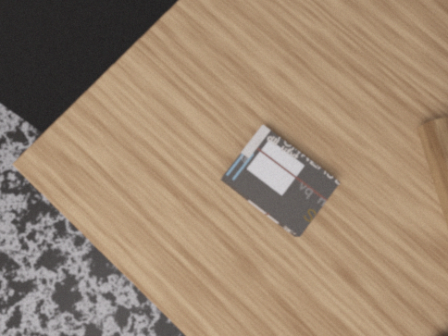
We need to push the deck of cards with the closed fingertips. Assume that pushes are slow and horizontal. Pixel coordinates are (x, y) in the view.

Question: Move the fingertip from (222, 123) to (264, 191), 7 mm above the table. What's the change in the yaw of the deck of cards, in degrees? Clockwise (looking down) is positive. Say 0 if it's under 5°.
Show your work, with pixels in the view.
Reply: In the view, it goes mostly down.
The center of mass is at (278, 181).
The push's line passes left of the center of mass.
Pushing down, left of the center of mass, turns it counterclockwise.
Answer: -27
